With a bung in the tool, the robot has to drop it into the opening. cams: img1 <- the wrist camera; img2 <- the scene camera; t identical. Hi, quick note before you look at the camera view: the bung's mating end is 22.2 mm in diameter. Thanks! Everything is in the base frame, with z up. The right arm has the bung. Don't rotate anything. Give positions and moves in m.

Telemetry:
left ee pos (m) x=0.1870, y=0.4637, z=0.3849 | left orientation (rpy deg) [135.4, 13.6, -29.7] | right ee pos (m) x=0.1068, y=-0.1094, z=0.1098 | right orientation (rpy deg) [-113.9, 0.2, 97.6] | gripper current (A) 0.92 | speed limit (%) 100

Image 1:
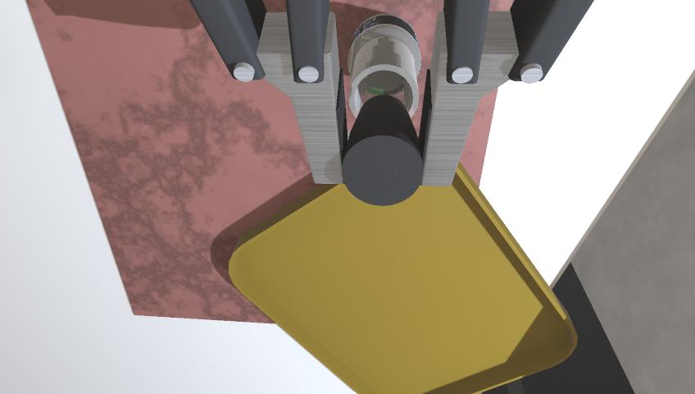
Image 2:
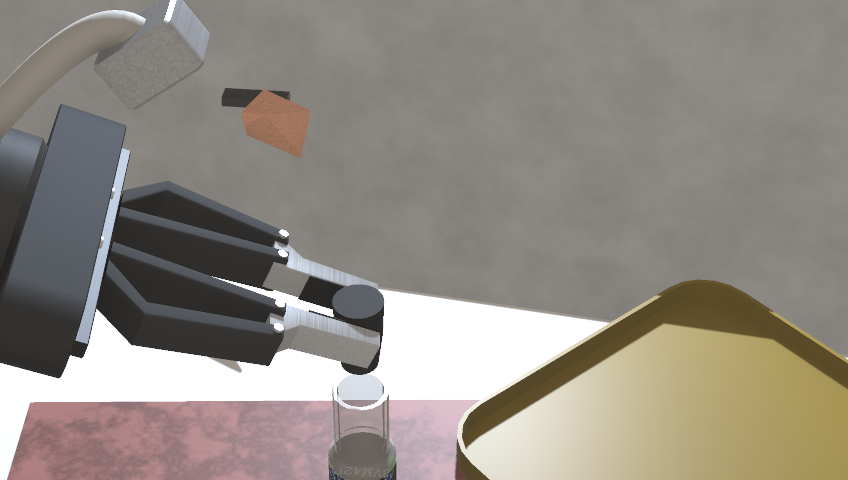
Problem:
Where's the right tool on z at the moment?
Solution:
0.1098
